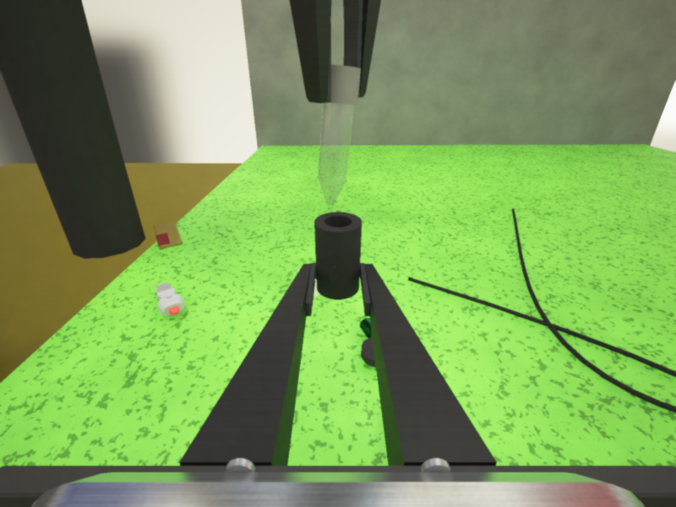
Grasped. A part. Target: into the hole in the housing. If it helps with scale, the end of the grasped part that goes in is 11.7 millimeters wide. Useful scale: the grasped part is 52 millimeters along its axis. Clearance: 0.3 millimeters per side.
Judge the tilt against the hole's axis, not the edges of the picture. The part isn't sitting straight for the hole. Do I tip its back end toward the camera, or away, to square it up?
Toward
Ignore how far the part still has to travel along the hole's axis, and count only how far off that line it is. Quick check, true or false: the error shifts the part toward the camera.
True
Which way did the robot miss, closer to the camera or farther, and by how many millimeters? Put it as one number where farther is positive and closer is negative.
-4.0 mm
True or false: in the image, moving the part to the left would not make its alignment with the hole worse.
False
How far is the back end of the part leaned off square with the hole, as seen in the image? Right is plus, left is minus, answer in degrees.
5°
